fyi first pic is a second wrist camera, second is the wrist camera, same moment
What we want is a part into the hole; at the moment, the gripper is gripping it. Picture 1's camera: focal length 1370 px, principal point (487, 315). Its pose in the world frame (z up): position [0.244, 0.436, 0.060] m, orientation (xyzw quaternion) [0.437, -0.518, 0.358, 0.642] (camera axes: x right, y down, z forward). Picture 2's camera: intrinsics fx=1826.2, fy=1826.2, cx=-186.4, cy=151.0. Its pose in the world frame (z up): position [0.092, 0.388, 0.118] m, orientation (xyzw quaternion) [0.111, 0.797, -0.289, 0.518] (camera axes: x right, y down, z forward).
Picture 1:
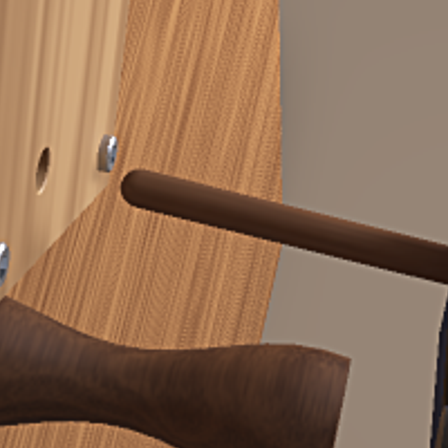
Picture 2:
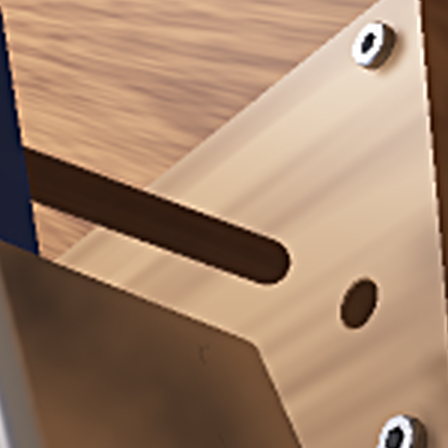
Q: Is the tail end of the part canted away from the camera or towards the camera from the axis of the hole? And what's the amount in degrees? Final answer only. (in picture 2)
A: towards, 4°
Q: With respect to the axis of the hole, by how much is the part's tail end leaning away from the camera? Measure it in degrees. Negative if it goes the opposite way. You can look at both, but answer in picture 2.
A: -4
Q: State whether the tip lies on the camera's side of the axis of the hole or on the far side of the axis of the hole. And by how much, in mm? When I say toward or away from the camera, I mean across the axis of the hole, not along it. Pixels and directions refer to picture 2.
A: far side, 0.4 mm
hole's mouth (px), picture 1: (43, 170)
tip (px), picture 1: (121, 183)
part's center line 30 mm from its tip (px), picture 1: (406, 255)
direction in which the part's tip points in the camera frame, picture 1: [-0.97, -0.24, -0.04]
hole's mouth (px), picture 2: (358, 303)
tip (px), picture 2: (284, 268)
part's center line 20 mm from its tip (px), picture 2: (91, 197)
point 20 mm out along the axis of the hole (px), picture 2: (167, 226)
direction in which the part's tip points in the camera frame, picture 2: [0.88, 0.31, 0.35]
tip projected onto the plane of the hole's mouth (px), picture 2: (357, 297)
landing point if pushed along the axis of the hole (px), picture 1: (44, 168)
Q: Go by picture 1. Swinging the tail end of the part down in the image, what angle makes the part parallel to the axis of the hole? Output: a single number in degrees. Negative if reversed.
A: -3
